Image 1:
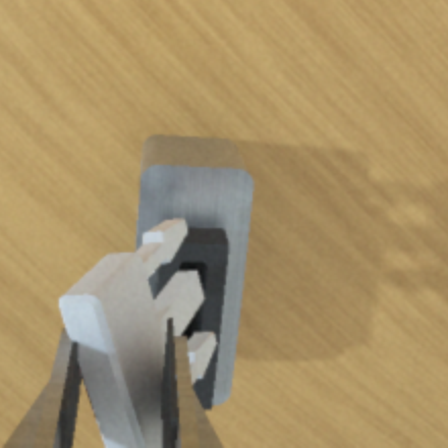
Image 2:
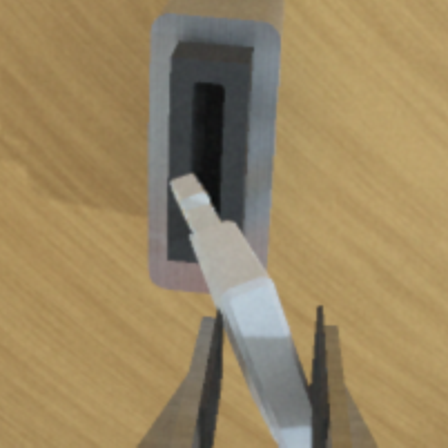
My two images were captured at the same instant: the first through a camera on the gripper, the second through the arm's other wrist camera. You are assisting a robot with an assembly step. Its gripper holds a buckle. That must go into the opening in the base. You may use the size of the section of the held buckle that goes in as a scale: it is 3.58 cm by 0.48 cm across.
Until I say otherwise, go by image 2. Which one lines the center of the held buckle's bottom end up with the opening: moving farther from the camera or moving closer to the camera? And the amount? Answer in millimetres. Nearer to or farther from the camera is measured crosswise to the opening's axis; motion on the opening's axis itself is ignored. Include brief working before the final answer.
Image 2: leading end at (204, 243), opening at (205, 168)
Image 1: leading end at (190, 284), opening at (187, 331)
Let g be the gap along the axis, d the offset away from image 2's camera, and s the offset to the right in image 2
s ≈ 3.3 mm
In image 2 it looks 15.0 mm out along the axis: 0.46 g + 0.89 d - 0.02 s = 15.0
In image 1 it looks -10.6 mm out along the axis: 0.48 g - 0.82 d - 0.3 s = -10.6
Solving: g = 4.7 mm, d = 14.5 mm
Final answer: 14.5 mm closer
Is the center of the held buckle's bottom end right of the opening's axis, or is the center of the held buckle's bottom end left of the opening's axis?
Right
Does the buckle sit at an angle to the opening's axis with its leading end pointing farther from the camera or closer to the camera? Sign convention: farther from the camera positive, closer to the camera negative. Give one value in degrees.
7
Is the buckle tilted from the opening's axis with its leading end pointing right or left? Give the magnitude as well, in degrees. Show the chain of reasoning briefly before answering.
Leading end at (204, 243)
30 mm back along its center line: (248, 324)
If it were straight, that would be at (185, 333)
The difference has a component of 59.6 px right
At about 6.04 px/mm, that's 59.6 / 6.04 = 9.9 mm
Its tail end leans asin(9.9 / 30) = 19° that way, so its leading end points left
Final answer: 19 deg left
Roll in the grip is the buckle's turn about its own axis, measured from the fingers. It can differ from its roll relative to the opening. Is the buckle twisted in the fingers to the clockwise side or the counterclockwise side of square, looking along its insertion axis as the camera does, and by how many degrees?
the counterclockwise side, 18 degrees
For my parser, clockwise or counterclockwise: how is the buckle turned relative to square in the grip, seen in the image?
counterclockwise
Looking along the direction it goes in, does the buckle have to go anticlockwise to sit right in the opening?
No
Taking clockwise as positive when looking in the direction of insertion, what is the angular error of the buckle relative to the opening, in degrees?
-18°
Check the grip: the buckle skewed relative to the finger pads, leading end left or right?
Left
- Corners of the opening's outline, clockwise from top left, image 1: (180, 260), (208, 262), (194, 395), (168, 394)
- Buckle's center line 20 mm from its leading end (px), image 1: (160, 326)
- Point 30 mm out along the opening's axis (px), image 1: (195, 400)
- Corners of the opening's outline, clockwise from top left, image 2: (192, 81), (225, 84), (218, 248), (188, 245)
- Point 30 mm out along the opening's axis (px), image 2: (185, 247)
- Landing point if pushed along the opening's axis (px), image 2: (207, 232)
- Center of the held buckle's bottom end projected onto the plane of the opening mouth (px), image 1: (189, 276)
